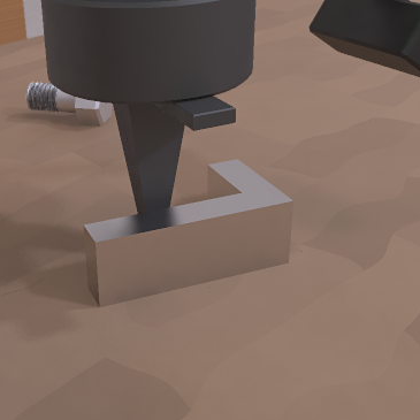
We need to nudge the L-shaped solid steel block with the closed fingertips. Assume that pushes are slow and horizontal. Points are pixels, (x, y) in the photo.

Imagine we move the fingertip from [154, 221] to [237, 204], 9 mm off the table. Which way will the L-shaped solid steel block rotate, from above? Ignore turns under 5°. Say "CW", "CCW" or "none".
CW
